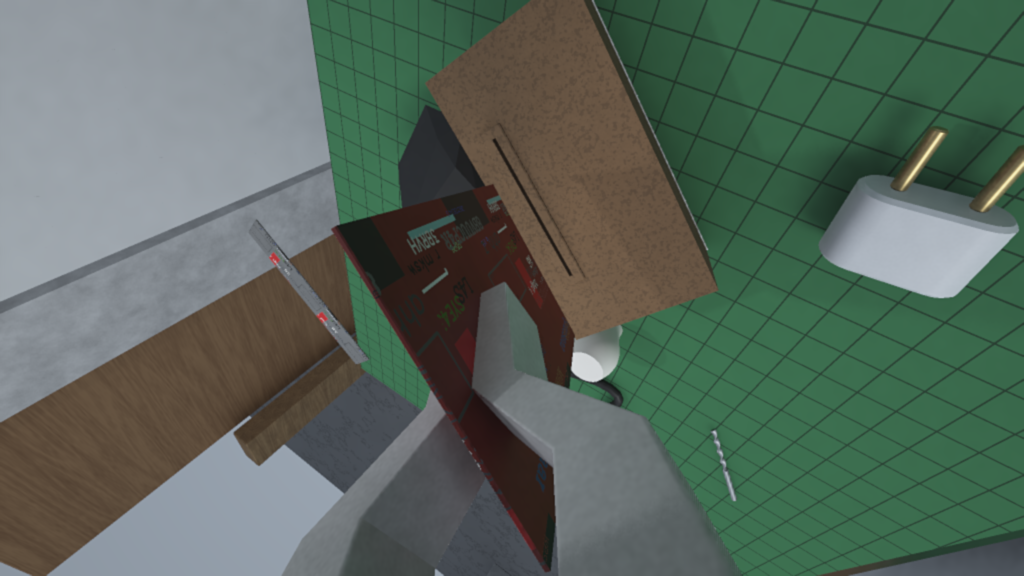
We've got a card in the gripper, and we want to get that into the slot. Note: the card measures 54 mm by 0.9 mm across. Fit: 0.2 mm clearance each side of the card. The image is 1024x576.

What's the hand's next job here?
Swing the card's rear end 5.5 deg left and 10.4 deg down in the image, pivoting on its tip. Shift the card 5 mm left and 10 mm up in the image. Then slide it straight in.
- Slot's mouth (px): (534, 210)
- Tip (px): (534, 262)
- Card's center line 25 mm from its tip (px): (522, 284)
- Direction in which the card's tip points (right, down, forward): [0.17, -0.28, 0.94]
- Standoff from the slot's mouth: 21 mm
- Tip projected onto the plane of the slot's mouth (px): (547, 239)
